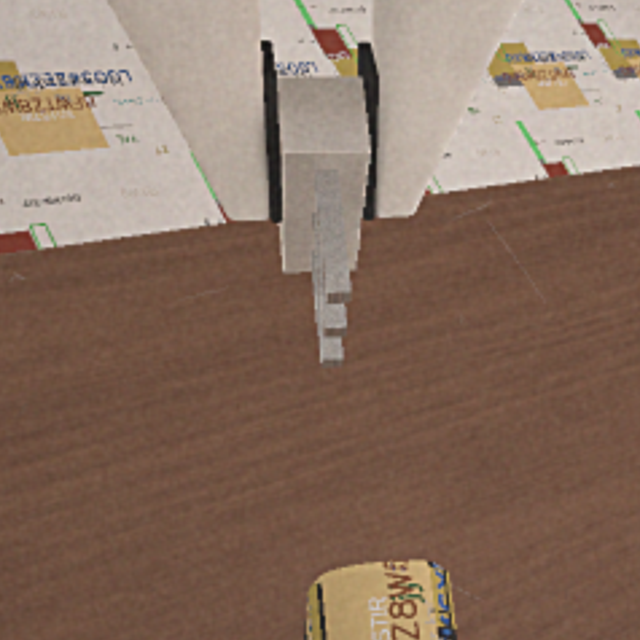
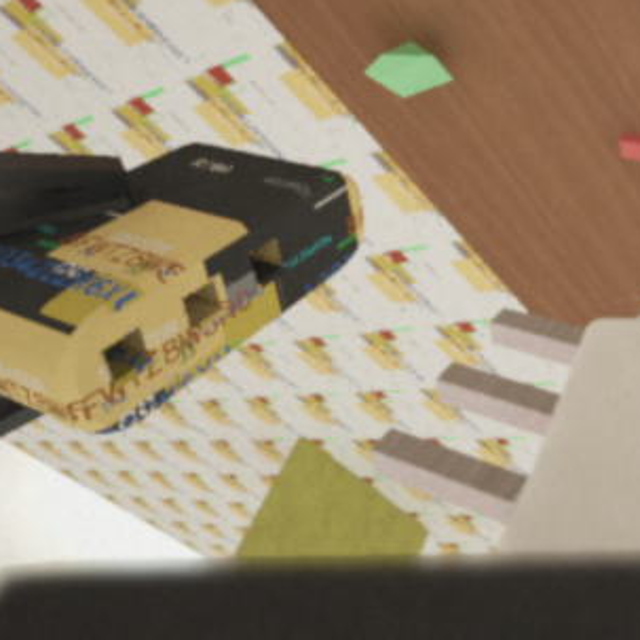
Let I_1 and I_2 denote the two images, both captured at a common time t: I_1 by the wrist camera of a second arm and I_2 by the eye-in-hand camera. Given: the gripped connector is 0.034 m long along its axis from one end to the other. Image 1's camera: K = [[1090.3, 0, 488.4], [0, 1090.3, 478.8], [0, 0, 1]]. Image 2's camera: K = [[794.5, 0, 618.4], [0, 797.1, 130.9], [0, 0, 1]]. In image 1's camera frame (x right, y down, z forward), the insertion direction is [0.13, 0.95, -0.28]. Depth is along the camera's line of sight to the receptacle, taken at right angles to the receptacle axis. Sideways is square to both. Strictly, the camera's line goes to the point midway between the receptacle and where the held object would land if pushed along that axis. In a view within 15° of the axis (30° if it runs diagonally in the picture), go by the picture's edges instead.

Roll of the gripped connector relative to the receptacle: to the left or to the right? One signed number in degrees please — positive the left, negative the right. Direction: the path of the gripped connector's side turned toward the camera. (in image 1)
0
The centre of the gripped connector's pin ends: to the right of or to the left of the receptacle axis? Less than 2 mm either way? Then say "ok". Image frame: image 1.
ok
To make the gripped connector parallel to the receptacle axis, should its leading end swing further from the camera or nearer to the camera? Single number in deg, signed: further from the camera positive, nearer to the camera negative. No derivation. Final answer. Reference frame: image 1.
0
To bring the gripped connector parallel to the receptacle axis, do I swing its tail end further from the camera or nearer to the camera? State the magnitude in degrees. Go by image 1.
0 degrees
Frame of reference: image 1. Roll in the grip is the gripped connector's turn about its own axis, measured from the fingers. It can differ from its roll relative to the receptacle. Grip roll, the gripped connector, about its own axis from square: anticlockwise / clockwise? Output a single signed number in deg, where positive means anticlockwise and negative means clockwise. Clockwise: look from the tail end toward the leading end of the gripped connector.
0
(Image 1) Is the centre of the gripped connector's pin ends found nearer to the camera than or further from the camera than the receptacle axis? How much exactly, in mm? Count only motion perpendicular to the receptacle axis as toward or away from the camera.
0.0 mm
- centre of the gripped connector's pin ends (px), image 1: (335, 332)
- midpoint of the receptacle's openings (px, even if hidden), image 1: (362, 593)
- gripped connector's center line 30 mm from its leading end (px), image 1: (318, 168)
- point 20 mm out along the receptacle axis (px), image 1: (348, 464)
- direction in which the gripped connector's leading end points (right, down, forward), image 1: [0.13, 0.95, -0.28]
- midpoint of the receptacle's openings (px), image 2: (206, 305)
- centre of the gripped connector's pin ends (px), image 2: (445, 381)
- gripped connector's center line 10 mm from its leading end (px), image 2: (514, 403)
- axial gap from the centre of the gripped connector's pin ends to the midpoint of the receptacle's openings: 42.2 mm
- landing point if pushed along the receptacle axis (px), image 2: (206, 305)
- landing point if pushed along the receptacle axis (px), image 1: (362, 593)
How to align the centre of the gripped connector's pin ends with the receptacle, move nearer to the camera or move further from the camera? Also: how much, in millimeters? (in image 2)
0.0 mm
